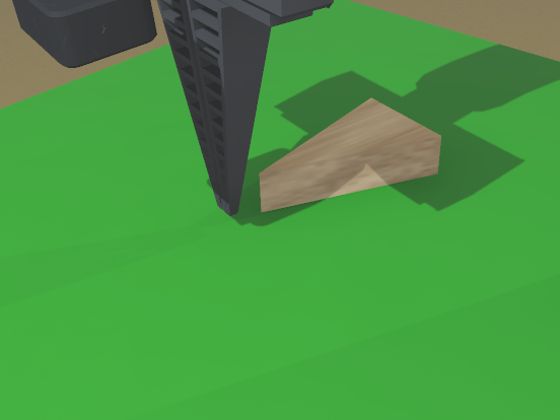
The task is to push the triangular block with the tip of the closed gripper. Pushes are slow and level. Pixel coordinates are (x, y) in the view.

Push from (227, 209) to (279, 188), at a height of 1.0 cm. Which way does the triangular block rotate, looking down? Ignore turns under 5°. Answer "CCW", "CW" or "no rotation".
no rotation
